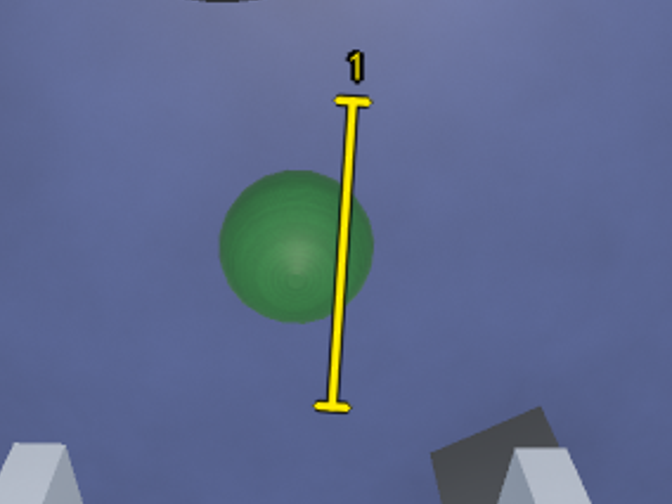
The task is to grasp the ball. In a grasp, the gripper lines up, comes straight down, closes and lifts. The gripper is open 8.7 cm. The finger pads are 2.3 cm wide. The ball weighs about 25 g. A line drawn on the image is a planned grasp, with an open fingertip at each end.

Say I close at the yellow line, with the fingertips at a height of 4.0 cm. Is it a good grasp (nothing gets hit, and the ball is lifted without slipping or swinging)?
No
